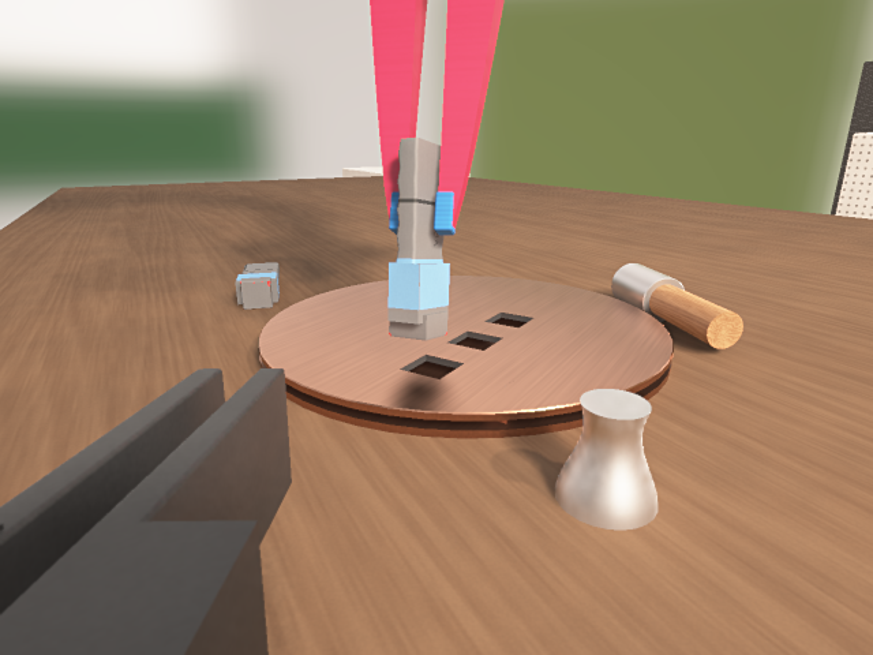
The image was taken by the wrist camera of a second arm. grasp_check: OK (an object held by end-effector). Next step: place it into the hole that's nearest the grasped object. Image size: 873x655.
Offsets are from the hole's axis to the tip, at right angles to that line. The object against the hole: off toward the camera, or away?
away

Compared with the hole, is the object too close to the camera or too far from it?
Too far

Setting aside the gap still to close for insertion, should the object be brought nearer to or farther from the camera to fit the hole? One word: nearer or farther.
nearer

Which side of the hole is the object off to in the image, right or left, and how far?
Left, 5.1 mm

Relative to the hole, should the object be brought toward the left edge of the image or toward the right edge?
It should be brought toward the right edge.

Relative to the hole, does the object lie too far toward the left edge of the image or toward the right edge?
It lies too far toward the left edge.

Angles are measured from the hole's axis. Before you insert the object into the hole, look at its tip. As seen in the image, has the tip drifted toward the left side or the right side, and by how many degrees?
The left side, 2 degrees

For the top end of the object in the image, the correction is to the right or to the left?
left

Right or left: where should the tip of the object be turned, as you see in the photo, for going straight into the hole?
right

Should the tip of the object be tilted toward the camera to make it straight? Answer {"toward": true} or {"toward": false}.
{"toward": false}

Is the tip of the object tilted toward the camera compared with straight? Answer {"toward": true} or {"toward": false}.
{"toward": true}
